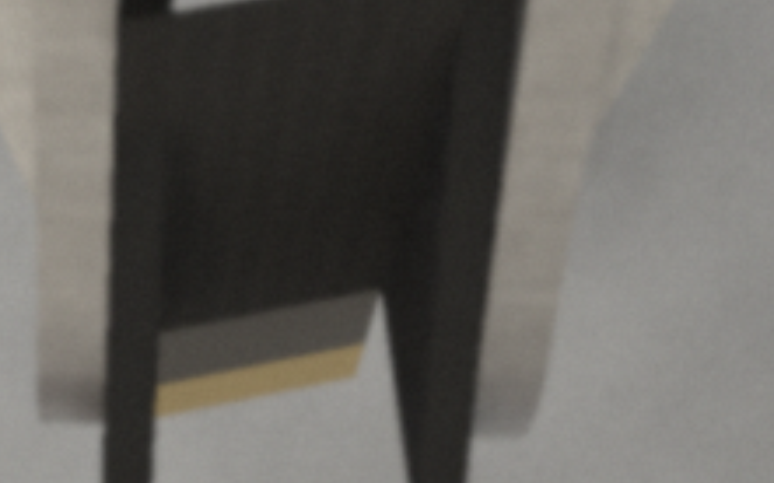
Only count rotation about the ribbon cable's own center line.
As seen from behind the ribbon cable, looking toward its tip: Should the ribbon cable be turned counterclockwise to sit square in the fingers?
No
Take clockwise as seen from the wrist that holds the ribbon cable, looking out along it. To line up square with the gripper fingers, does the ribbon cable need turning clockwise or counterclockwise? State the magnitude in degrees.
Clockwise, 14 degrees
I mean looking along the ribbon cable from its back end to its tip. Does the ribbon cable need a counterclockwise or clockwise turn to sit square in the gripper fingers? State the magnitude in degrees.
Clockwise, 14 degrees
